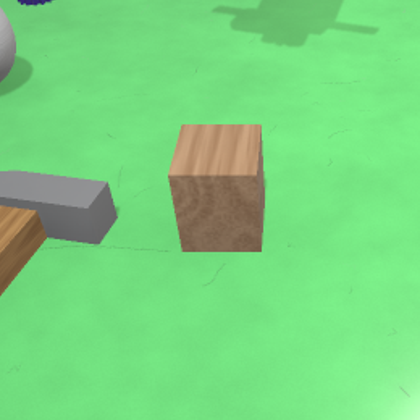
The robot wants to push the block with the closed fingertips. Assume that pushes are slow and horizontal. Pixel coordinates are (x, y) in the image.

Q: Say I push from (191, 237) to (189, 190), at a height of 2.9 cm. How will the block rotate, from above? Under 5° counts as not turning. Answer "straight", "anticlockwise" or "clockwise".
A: clockwise
